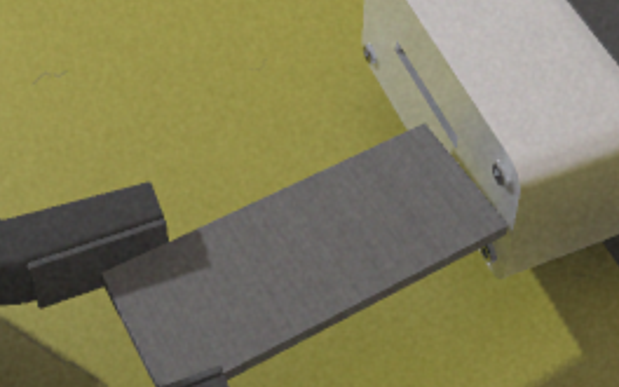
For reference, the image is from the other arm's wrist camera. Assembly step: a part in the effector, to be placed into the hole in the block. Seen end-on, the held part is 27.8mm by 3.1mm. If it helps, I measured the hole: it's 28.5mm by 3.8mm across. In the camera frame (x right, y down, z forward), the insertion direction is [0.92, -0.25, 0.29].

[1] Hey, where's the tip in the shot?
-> x=464, y=176

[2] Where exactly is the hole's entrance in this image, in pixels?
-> x=425, y=92

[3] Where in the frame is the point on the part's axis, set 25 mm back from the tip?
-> x=355, y=230

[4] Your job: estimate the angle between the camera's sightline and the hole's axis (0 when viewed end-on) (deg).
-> 70

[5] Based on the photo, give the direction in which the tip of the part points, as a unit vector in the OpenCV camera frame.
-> [0.86, -0.32, 0.39]

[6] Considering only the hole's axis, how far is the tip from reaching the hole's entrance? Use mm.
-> 2.0 mm

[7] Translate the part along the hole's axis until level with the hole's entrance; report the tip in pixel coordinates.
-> x=473, y=173

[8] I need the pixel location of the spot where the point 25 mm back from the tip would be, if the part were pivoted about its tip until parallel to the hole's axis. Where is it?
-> x=347, y=217

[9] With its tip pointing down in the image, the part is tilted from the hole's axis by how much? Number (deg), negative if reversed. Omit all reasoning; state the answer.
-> -6

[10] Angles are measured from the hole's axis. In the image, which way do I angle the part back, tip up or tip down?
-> Tip down

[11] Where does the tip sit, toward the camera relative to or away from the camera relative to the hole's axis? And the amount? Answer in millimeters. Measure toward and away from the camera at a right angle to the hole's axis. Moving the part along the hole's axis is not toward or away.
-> 11.5 mm toward

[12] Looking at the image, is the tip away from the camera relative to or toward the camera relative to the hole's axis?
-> toward

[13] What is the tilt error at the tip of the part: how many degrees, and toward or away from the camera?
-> 5° away from the camera

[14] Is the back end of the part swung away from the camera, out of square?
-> No

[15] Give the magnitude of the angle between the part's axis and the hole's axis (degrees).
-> 8
